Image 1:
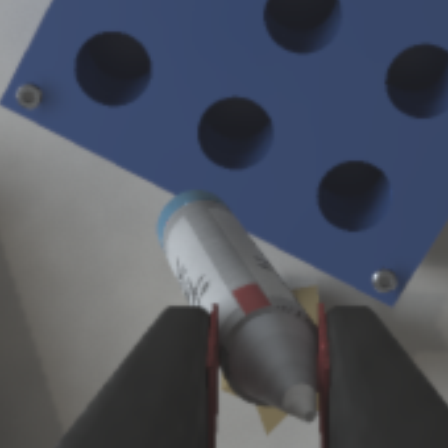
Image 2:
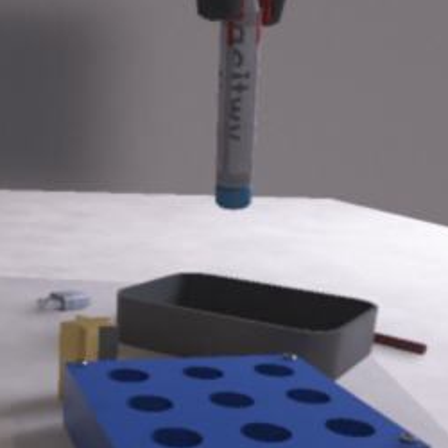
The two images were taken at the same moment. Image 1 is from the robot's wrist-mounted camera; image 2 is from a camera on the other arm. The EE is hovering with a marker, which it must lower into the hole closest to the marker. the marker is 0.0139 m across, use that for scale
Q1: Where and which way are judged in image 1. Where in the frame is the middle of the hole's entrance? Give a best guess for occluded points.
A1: [235, 133]
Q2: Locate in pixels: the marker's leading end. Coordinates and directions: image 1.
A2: [194, 226]
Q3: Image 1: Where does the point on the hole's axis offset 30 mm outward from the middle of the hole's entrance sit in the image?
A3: [232, 175]
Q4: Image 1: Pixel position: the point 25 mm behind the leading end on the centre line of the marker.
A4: [218, 265]
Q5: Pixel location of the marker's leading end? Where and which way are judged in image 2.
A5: [233, 204]
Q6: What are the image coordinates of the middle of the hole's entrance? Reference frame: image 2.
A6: [202, 372]
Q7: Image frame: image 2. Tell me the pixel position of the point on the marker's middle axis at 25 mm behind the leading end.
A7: [235, 138]
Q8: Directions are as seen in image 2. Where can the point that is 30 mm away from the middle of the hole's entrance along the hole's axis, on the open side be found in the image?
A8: [208, 301]
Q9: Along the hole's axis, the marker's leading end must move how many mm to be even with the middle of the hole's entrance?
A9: 67.7 mm
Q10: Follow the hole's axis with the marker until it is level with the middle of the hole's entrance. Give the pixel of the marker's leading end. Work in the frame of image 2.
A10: [217, 372]
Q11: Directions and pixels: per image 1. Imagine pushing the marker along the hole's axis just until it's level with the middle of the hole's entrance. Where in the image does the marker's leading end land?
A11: [210, 120]
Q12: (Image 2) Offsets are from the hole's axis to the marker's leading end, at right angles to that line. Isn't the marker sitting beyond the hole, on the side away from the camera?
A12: Yes
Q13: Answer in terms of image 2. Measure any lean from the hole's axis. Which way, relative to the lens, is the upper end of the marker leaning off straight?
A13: Toward the lens
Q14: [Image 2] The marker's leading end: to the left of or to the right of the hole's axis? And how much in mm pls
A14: right, 6.1 mm
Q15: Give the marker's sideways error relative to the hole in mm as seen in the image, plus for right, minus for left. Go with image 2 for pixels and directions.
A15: +6.1 mm
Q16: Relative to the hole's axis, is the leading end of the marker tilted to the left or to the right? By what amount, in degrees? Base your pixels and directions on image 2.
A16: right, 3.0 degrees
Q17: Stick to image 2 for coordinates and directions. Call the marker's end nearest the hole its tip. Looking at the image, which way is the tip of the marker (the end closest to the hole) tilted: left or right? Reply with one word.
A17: right
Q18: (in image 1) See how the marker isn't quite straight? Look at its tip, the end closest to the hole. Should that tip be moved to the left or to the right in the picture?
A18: Right
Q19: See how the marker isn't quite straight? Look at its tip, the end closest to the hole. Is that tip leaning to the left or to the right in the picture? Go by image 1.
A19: Left
